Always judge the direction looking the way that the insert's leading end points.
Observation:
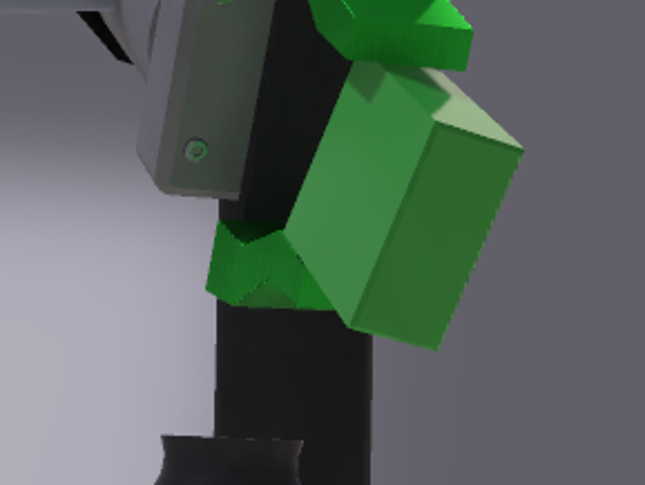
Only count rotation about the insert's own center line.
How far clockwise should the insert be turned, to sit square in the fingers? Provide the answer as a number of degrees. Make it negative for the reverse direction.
12

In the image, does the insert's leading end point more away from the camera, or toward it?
Toward

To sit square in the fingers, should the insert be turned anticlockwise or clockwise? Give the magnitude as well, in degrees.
12° clockwise
